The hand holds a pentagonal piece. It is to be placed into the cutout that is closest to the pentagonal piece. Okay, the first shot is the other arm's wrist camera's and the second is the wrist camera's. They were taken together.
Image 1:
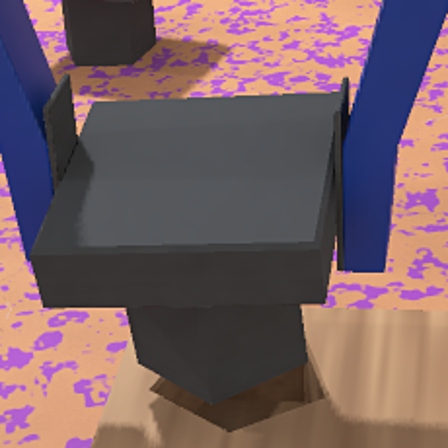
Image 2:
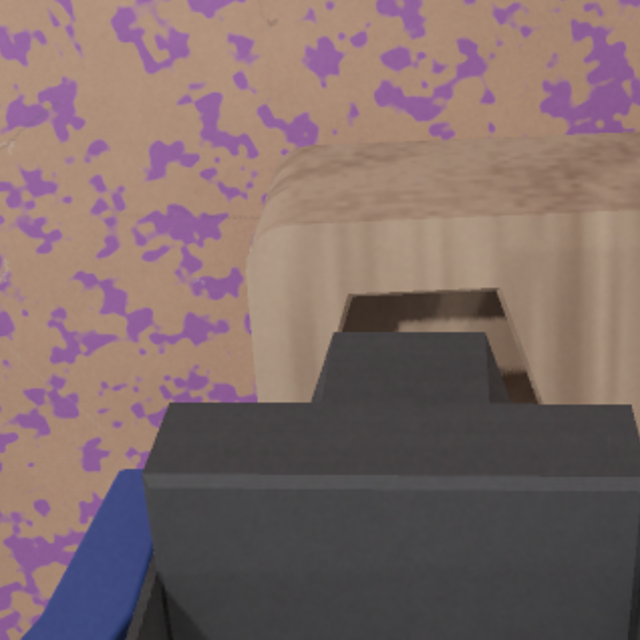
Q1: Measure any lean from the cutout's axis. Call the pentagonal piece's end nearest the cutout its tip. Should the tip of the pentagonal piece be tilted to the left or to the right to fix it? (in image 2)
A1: The tip should be tilted to the left.
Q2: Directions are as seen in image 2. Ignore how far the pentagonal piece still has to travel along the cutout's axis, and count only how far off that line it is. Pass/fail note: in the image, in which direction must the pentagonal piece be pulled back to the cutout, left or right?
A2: Right
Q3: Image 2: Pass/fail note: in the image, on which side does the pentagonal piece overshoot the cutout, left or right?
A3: Left
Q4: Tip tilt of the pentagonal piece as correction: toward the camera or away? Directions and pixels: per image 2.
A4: As correction, the tip should be tilted 6.3° away from the camera.
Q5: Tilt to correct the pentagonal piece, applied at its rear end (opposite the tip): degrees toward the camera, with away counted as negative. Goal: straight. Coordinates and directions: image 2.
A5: 6.3°
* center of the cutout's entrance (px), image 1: (242, 375)
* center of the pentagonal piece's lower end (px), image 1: (226, 344)
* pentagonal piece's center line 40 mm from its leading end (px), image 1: (198, 184)
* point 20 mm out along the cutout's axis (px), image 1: (237, 295)
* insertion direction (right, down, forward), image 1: [0.05, 0.82, 0.57]
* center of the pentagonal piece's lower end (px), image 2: (411, 416)
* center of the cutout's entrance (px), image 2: (427, 383)
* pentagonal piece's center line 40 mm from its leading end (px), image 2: (400, 634)
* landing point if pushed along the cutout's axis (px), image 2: (409, 388)
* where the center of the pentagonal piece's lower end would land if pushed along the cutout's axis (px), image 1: (228, 377)
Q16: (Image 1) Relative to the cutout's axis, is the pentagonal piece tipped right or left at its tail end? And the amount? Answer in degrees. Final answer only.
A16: left, 4.6°
